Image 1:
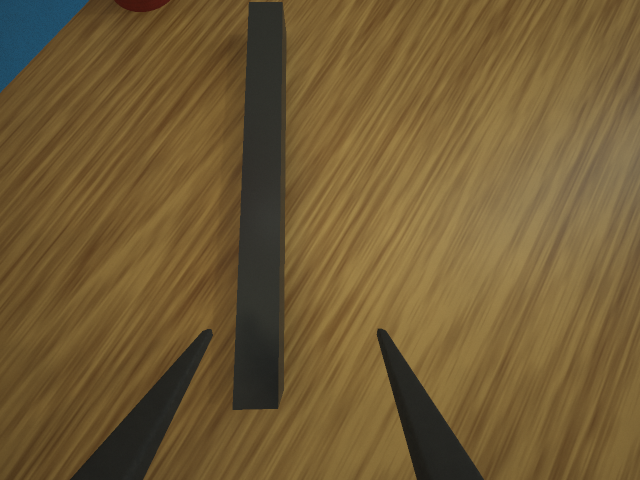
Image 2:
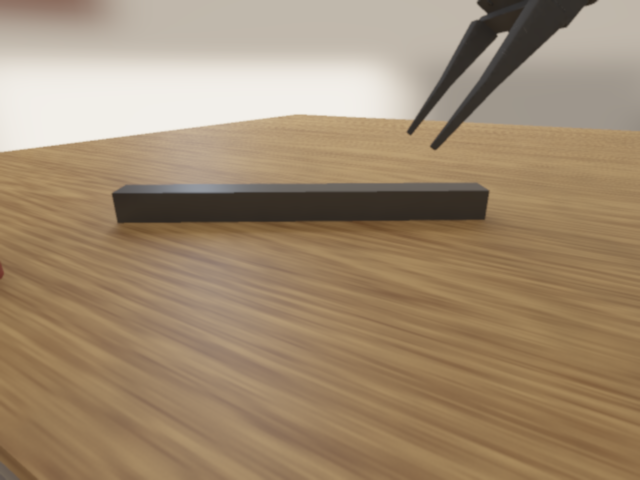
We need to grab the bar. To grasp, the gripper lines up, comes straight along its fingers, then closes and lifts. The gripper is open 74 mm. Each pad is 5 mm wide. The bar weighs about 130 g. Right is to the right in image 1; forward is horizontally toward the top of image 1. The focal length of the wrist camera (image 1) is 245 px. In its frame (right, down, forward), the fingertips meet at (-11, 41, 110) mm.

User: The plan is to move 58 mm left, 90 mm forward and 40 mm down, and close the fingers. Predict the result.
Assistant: A finger hits the bar on the way in.

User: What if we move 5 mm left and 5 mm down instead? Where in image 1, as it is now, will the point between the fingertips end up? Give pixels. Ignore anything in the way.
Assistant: (285, 330)

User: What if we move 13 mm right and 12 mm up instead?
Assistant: (325, 338)

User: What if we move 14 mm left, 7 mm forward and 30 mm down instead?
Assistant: (274, 308)

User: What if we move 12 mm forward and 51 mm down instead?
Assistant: (302, 298)

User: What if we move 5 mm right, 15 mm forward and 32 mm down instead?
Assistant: (308, 295)

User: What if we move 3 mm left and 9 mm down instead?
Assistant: (290, 328)

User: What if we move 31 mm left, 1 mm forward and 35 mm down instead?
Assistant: (247, 318)

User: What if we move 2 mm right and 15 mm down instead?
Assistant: (302, 326)
